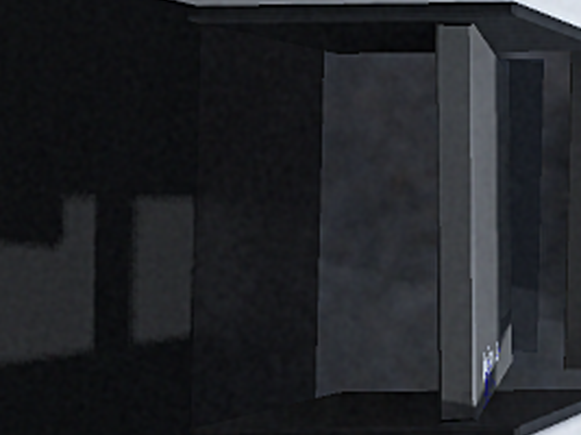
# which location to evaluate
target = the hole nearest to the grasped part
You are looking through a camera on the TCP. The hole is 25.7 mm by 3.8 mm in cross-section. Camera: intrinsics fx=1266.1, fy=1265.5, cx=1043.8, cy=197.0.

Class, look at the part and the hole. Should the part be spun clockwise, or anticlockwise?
clockwise

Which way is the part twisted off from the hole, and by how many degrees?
Counterclockwise, 2°

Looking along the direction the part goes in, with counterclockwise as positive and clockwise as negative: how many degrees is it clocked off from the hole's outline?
2°

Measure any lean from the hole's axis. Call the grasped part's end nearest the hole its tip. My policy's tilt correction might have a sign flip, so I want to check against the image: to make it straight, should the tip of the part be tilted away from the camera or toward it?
The tip should be tilted toward the camera.

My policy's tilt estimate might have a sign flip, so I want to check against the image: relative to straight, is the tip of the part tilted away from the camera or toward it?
The tip is tilted away from the camera.

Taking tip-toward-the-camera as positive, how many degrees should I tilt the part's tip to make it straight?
18 degrees

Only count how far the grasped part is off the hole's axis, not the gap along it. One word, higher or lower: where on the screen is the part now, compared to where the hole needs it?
lower
